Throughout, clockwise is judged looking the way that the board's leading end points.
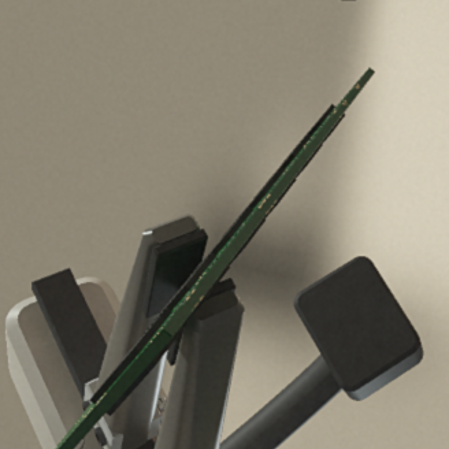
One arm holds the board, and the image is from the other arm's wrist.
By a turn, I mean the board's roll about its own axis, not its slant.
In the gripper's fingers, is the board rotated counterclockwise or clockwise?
Clockwise
